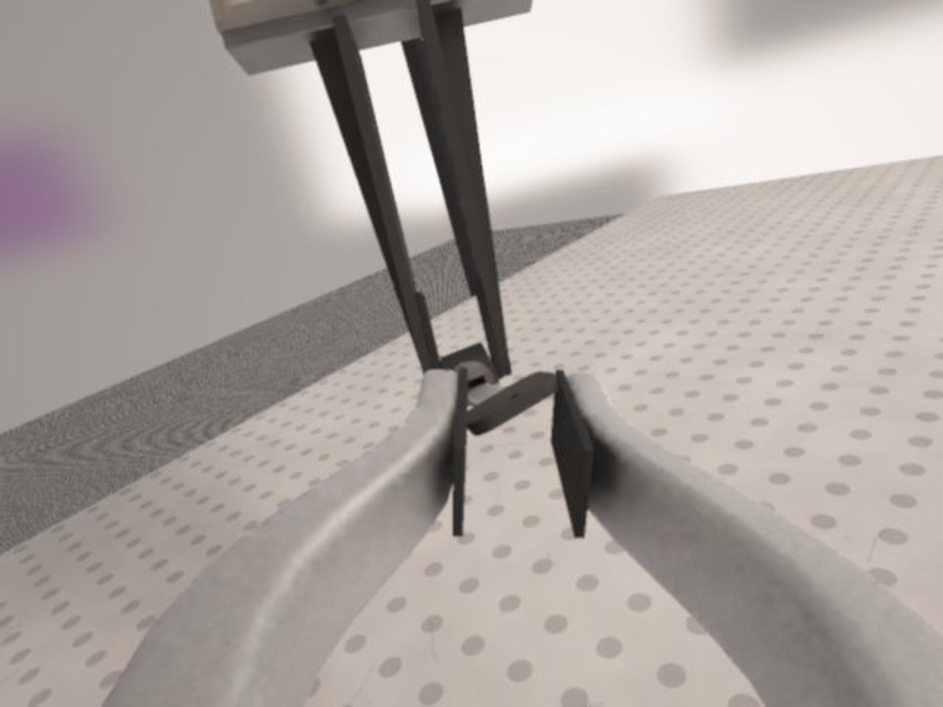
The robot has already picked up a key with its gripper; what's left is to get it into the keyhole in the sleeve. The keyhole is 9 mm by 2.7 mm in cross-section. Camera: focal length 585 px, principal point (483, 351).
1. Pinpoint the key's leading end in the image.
(479, 390)

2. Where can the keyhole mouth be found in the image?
(471, 384)

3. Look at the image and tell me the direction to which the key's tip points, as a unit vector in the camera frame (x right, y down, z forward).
[-0.16, 0.00, 0.99]

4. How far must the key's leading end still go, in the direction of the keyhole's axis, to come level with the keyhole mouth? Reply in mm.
Hard to tell when looking along the axis: probably 7 to 26 mm. A side view would settle it.

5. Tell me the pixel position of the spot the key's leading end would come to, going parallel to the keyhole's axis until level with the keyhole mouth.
(477, 382)

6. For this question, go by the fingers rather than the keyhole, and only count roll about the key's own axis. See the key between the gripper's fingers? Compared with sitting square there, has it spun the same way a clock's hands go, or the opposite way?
It has spun the opposite way to a clock's hands, by 31°.

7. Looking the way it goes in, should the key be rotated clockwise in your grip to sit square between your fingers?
Yes

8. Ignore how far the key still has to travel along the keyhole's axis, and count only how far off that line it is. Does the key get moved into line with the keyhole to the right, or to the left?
left

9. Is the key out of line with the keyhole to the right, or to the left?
right

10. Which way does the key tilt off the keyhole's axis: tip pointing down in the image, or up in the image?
down

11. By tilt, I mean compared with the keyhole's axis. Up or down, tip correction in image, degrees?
Up 10°

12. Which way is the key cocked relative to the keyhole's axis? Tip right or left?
left

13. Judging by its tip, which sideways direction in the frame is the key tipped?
Left

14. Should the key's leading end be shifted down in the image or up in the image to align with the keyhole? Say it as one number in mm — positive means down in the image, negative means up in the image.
0.4

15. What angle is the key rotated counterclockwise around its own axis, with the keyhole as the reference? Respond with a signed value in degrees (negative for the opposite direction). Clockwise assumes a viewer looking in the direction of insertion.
7

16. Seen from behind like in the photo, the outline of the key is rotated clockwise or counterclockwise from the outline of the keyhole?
counterclockwise
